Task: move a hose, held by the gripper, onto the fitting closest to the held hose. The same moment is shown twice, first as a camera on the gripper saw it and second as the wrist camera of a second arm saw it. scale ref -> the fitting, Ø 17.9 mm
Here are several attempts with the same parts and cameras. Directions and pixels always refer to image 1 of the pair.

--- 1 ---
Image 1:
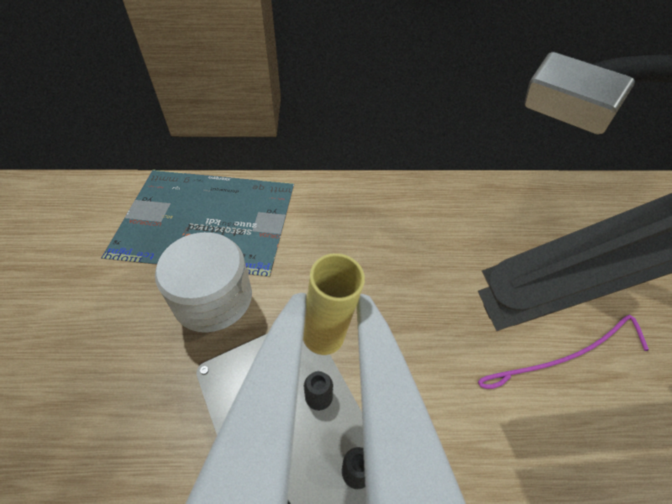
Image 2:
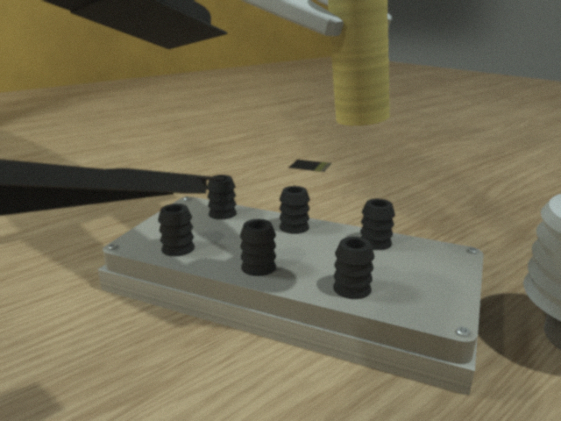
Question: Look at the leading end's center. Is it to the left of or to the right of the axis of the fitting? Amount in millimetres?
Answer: right, 3 mm
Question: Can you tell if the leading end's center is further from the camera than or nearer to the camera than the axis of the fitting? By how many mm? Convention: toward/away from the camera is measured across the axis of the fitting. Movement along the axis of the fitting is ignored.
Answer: further, 2 mm
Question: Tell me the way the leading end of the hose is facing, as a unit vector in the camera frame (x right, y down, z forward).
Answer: [-0.12, 0.56, 0.82]

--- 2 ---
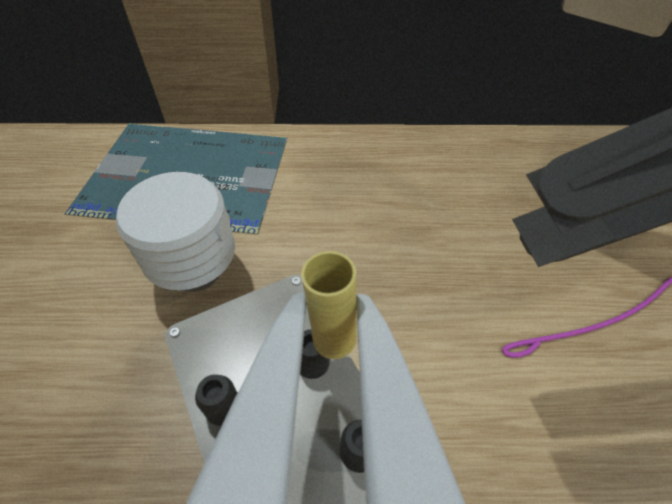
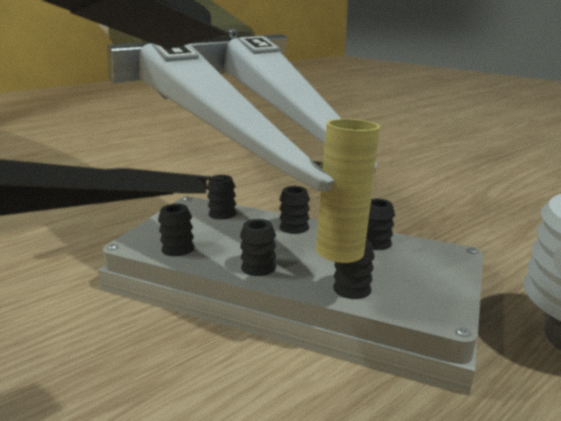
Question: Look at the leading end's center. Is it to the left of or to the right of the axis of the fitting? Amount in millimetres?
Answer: right, 11 mm
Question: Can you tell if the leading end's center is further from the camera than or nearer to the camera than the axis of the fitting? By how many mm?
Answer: further, 1 mm
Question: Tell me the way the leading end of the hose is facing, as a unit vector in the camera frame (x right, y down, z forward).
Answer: [0.04, 0.62, 0.79]

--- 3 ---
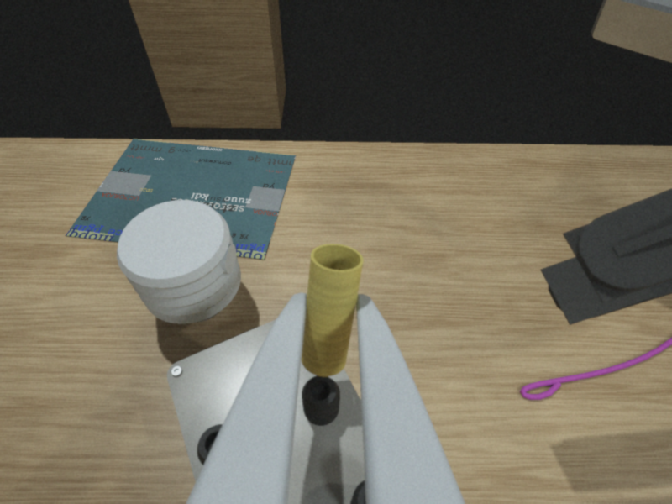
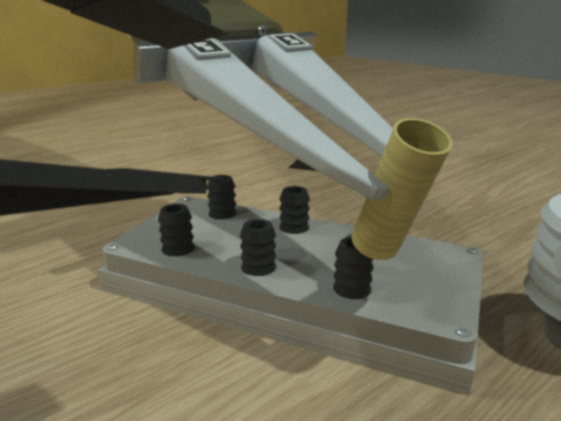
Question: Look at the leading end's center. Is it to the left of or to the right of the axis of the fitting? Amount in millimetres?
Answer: right, 2 mm
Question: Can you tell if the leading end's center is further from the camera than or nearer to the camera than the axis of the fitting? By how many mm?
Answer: further, 12 mm
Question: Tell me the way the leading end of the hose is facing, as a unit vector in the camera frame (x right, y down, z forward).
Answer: [-0.11, 0.85, 0.51]
